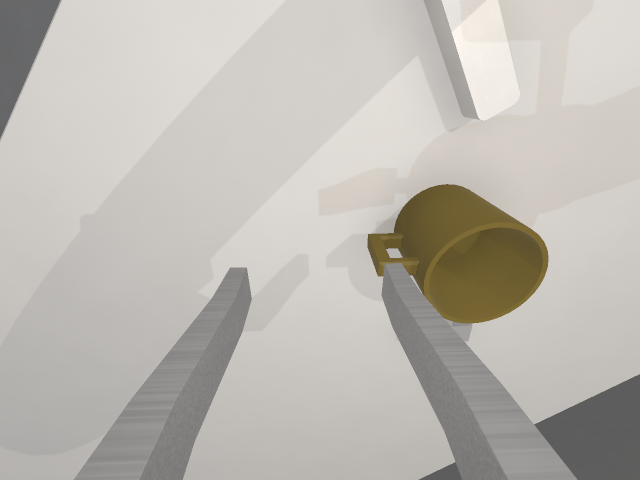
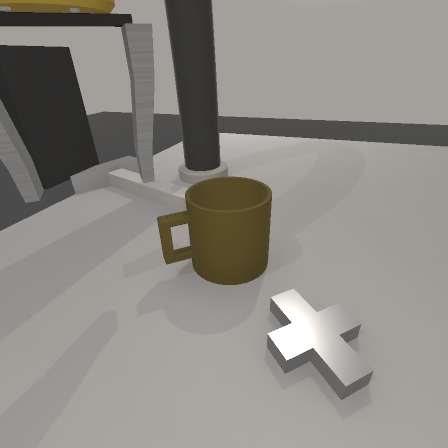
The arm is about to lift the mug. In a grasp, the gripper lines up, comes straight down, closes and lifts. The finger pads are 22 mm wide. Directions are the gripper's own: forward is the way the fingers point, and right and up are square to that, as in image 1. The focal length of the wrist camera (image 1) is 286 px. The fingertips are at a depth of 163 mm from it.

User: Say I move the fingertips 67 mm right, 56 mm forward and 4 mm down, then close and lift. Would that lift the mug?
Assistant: Yes
